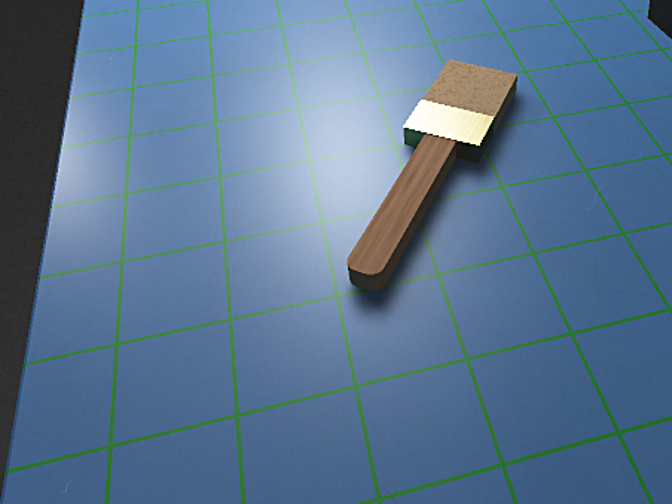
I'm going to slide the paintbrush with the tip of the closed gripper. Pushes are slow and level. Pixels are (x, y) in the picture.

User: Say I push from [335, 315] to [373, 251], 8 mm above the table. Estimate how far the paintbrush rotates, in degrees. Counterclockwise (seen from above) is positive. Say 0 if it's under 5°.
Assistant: 0
